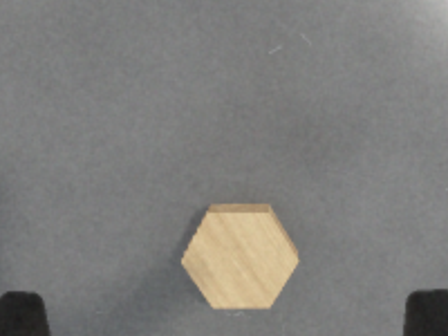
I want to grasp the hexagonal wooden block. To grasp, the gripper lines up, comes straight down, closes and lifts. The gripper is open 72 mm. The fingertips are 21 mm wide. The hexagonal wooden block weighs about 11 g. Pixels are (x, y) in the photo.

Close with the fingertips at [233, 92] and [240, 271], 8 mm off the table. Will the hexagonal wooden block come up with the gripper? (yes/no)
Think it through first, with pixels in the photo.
Way in: a finger hits the hexagonal wooden block at [214, 278].
Answer: no
